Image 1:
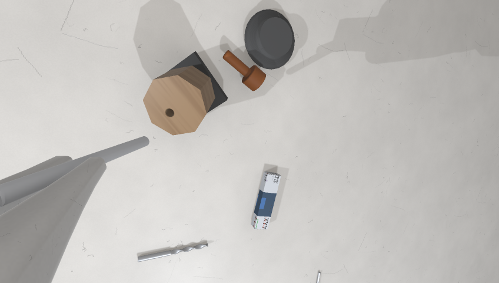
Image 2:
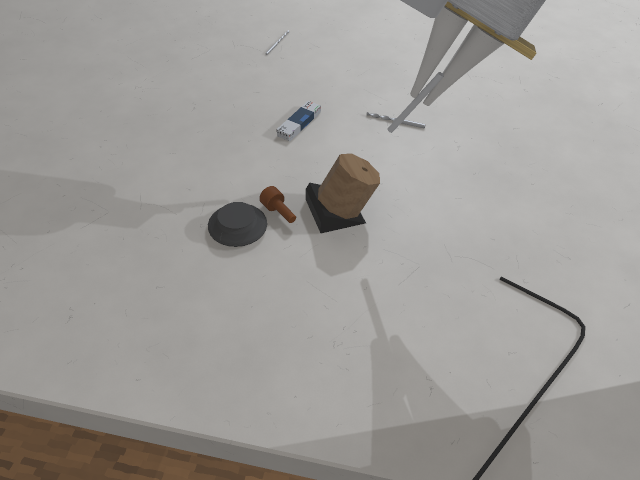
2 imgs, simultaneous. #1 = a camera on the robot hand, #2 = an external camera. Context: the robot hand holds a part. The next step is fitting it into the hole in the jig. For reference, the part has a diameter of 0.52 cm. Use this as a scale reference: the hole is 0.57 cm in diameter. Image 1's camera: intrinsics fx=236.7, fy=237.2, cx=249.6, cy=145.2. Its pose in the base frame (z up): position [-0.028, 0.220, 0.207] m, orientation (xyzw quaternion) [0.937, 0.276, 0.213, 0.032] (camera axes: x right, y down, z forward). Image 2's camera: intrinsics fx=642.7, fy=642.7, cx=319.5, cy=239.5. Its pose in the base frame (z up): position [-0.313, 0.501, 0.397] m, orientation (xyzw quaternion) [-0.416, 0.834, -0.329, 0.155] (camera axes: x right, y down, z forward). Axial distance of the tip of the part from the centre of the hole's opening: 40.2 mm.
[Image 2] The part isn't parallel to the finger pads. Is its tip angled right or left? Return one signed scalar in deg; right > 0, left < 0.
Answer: -6

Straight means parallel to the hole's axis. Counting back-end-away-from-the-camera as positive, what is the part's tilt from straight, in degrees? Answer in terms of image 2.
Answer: -13 degrees

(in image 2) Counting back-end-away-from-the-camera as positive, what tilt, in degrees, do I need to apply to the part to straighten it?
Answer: 13 degrees

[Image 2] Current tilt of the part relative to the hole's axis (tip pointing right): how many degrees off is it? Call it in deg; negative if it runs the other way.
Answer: -8
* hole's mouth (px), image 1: (169, 112)
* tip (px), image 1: (144, 141)
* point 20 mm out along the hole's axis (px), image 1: (158, 124)
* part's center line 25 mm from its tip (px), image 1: (111, 153)
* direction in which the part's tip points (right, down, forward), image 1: [0.12, -0.23, 0.97]
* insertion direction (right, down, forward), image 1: [0.02, -0.45, 0.89]
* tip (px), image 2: (389, 130)
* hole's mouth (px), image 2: (364, 169)
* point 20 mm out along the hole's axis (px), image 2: (377, 150)
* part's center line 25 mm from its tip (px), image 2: (408, 110)
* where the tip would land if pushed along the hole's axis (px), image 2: (365, 168)
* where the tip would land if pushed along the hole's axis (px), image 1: (169, 114)

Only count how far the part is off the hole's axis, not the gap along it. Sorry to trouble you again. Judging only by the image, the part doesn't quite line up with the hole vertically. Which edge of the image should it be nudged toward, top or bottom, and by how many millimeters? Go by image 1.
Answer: Top, 1 mm
